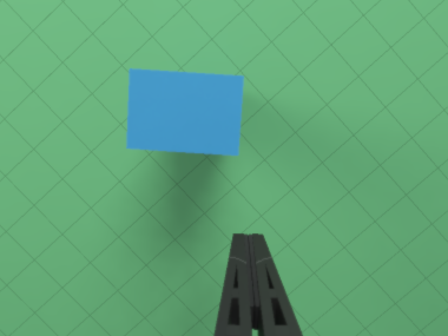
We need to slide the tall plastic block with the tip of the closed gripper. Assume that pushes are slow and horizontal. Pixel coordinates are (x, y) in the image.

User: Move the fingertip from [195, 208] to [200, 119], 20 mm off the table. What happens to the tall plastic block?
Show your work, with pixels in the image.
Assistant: In the image, it goes mostly up.
The center of mass is at [197, 109]. Projected to the push's height, it's at [201, 108].
The push's line passes through the center of mass.
Pushing up, through the center of mass, slides it with almost no turn.
Answer: It slides along with almost no turn.
